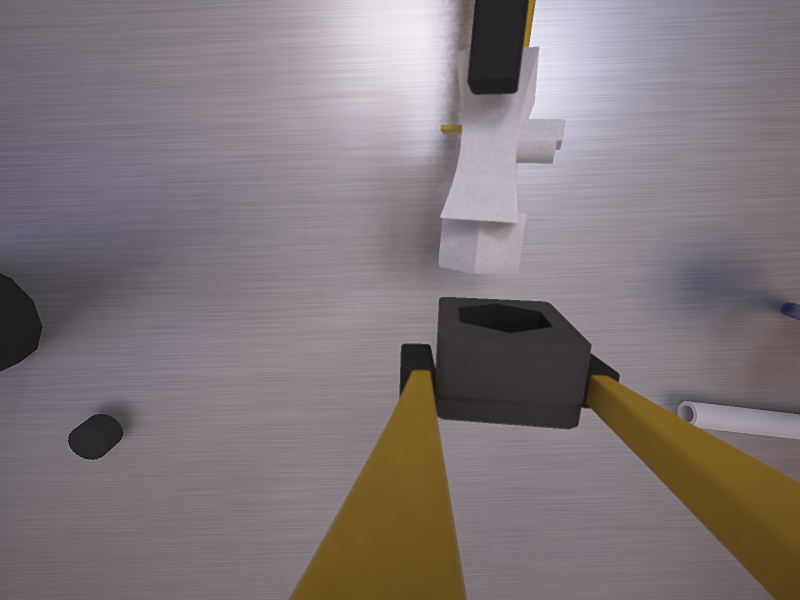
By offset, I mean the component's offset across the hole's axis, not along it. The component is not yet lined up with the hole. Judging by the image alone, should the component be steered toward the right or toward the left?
Toward the right
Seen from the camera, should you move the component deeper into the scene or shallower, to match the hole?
Shallower
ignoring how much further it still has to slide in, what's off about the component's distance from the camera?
it's too far
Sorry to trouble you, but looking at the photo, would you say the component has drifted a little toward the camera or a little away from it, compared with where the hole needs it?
away
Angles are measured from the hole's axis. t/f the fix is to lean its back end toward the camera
true
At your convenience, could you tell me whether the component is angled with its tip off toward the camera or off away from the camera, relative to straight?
Toward
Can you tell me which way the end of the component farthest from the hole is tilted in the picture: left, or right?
Right
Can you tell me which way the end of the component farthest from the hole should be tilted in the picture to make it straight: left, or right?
Left
